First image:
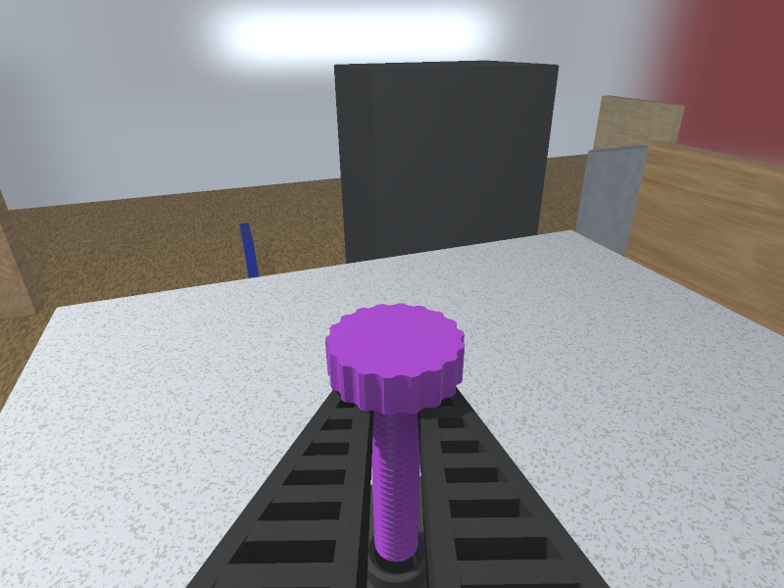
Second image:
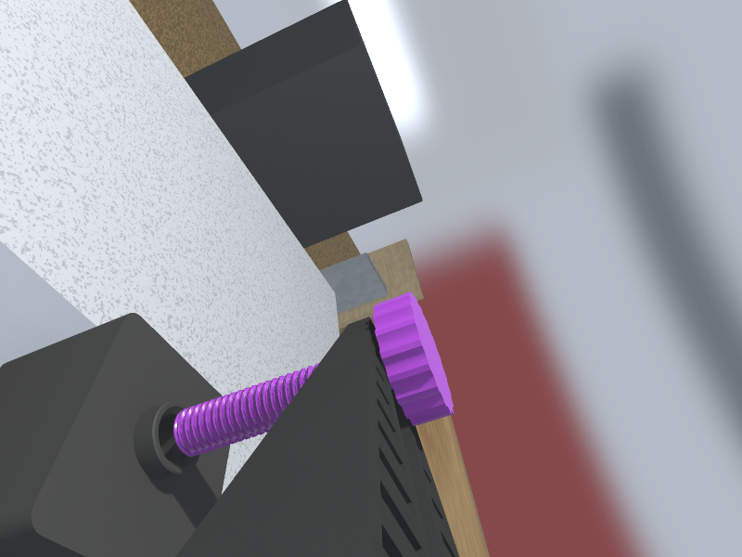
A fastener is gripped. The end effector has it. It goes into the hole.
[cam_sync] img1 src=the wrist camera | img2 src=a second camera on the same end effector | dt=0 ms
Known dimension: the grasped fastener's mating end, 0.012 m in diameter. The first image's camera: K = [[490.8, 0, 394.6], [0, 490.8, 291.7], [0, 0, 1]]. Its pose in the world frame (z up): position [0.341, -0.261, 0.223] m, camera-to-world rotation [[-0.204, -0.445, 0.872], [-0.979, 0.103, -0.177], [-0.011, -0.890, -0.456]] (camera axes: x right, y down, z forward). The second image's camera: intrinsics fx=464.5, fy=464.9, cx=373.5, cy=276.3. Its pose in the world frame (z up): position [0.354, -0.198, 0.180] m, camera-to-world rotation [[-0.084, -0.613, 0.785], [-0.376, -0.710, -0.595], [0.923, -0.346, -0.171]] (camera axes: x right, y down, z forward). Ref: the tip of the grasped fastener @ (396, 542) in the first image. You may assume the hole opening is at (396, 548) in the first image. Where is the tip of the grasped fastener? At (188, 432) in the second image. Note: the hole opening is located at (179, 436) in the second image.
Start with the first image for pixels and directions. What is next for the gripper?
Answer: It's lined up and straight, so guide it straight in.
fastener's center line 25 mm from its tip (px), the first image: (396, 474)
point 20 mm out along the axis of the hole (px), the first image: (395, 496)
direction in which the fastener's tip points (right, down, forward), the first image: [0.01, 0.89, 0.45]
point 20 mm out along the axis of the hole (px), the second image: (249, 412)
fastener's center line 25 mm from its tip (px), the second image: (276, 403)
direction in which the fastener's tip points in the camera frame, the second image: [-0.93, 0.34, 0.16]
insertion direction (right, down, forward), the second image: [-0.92, 0.35, 0.17]
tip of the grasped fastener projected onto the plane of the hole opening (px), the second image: (179, 435)
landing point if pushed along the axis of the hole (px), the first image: (396, 548)
